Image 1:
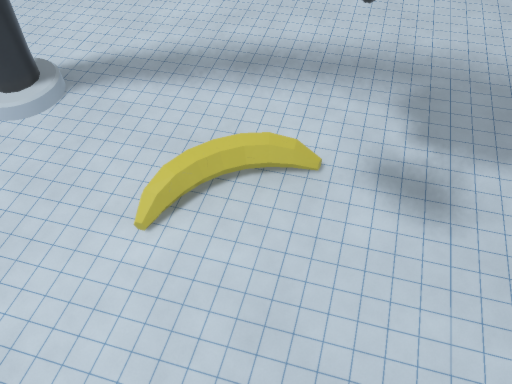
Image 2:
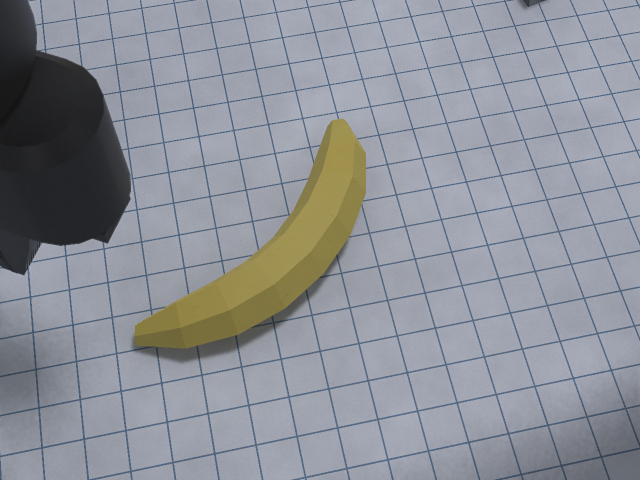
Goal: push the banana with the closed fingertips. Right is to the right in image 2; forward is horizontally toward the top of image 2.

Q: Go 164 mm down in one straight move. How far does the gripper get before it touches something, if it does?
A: About 148 mm
